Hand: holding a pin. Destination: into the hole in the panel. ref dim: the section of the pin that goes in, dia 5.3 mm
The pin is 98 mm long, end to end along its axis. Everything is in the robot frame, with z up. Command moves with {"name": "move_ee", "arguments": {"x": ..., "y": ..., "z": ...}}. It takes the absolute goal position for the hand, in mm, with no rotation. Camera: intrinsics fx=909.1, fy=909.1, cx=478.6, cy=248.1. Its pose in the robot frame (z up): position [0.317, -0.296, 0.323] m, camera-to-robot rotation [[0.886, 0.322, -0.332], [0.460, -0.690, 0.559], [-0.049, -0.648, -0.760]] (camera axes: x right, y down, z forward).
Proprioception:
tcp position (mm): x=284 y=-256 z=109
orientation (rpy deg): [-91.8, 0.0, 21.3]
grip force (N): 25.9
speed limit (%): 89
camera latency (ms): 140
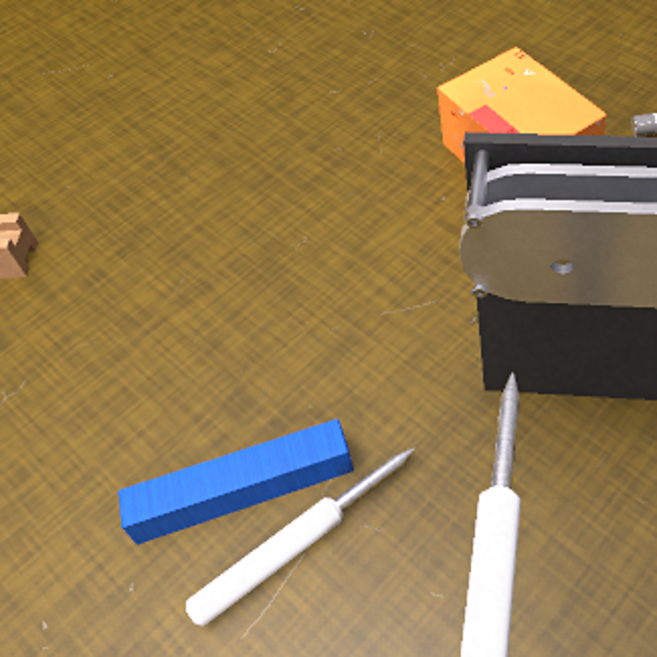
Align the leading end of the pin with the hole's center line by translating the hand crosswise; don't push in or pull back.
{"name": "move_ee", "arguments": {"x": 296, "y": -251, "z": 118}}
